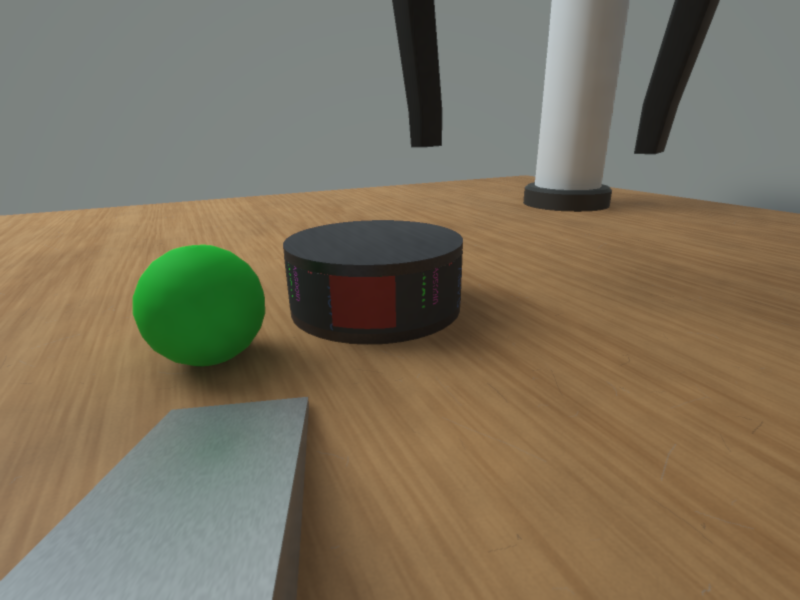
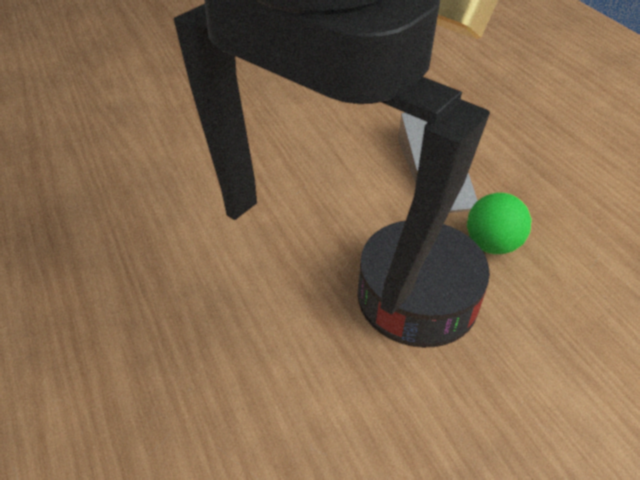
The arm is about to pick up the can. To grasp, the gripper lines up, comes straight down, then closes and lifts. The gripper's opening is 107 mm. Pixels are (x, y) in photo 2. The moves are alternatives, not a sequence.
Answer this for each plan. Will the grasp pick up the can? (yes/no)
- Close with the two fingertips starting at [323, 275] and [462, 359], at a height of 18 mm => no
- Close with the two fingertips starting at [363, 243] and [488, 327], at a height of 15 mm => yes
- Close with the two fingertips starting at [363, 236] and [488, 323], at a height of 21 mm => yes
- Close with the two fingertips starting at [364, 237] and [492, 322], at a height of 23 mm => yes
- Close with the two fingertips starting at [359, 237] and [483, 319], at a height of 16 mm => yes
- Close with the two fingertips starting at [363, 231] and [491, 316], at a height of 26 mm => yes
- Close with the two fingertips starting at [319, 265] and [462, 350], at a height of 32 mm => no
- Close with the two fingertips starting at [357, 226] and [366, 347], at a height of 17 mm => no
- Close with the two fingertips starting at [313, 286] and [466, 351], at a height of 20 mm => no
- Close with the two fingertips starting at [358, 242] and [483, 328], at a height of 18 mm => yes
